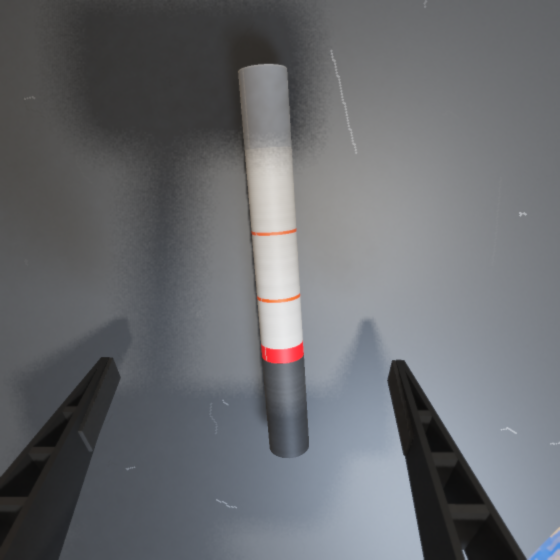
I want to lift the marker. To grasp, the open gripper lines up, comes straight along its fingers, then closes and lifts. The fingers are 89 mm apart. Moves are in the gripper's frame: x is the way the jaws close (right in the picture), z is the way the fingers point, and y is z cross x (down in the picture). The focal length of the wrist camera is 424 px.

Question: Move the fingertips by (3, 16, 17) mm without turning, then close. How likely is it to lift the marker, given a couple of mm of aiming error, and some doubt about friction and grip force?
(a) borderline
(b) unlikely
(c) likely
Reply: c

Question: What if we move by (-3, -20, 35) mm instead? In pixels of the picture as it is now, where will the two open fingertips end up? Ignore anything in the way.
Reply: (125, 254) and (370, 255)

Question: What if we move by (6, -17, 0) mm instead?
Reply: (122, 330) and (417, 332)

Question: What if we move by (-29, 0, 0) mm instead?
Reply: (30, 366) and (299, 369)
